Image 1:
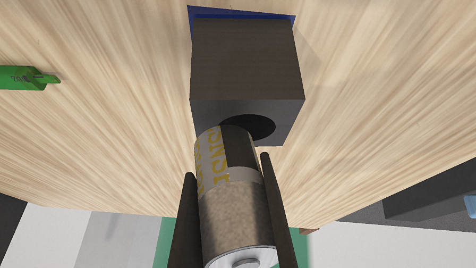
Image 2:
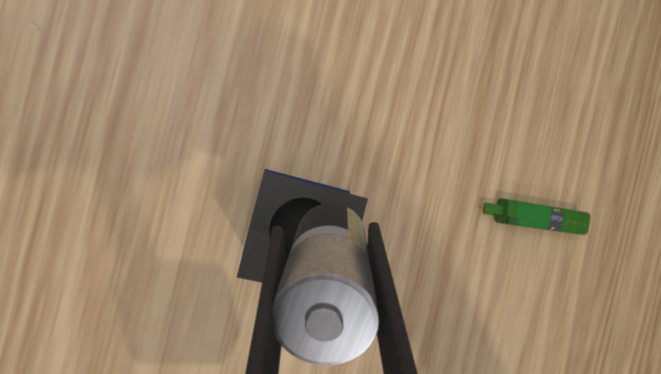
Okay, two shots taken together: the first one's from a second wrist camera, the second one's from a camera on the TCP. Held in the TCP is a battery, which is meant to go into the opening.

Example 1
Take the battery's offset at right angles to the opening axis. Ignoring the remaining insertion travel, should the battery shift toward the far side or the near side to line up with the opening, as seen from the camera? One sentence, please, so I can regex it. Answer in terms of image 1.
It should shift toward the near side.
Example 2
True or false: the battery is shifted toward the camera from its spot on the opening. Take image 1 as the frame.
False
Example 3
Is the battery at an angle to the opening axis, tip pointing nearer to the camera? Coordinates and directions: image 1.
no
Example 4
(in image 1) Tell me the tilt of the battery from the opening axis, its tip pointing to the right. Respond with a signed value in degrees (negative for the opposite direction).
-8
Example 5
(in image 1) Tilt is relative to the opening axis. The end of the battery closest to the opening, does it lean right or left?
It leans left.
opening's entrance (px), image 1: (246, 129)
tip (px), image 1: (223, 145)
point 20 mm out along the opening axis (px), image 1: (248, 171)
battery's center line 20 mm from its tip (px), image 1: (230, 183)
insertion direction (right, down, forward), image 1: [-0.04, -0.89, 0.46]
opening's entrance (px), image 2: (302, 230)
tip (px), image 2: (331, 234)
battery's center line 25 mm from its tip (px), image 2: (328, 268)
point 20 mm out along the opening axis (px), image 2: (307, 239)
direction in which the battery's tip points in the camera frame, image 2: [0.03, -0.28, 0.96]
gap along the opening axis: 7 mm
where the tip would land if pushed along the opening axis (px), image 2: (328, 231)
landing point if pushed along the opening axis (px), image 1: (223, 131)
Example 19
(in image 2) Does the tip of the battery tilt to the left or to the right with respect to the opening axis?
right
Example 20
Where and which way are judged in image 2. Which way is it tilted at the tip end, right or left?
right
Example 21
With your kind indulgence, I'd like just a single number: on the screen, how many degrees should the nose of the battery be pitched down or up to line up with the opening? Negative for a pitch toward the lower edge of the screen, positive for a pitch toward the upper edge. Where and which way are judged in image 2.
-15°
